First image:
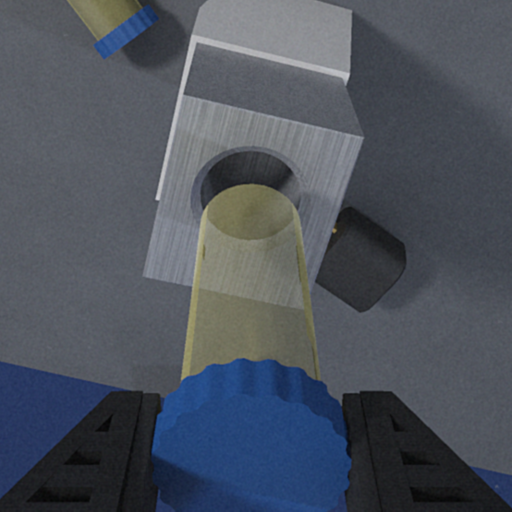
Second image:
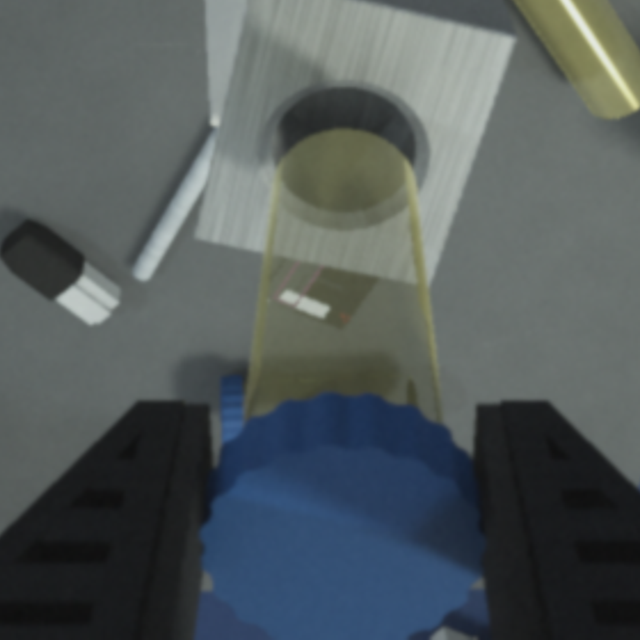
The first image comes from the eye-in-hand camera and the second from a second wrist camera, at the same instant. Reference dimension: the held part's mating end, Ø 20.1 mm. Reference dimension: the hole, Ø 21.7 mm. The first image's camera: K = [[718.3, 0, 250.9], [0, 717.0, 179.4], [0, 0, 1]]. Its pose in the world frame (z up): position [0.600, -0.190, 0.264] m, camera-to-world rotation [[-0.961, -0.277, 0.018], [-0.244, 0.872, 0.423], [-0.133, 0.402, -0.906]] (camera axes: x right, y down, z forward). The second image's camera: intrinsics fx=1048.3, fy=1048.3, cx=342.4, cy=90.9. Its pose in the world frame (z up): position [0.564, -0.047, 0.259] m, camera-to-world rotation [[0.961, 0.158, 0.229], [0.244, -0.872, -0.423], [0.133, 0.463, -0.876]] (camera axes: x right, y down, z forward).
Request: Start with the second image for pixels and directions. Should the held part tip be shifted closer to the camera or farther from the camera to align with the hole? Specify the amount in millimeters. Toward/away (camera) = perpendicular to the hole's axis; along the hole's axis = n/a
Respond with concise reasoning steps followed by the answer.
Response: The second image: tip at x=344, y=189, hole at x=344, y=157
The first image: tip at x=250, y=226, hole at x=250, y=201
Let g be the gap along the axis, d the offset away from the second image's camera, and s the offset to the right in the second image
s ≈ 0.0 mm
In the second image it looks 4.4 mm out along the axis: 0.49 g + 0.87 d = 4.4
In the first image it looks 5.1 mm out along the axis: 0.46 g - 0.89 d = 5.1
Solving: g = 10.0 mm, d = -0.6 mm
Final answer: farther, 0.6 mm
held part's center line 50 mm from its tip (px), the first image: x=251, y=406
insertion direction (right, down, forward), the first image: [0.00, -0.44, 0.90]
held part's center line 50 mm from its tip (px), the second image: x=343, y=457
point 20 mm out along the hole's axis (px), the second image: x=344, y=233
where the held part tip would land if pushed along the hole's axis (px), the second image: x=344, y=154
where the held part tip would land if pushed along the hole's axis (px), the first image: x=250, y=203
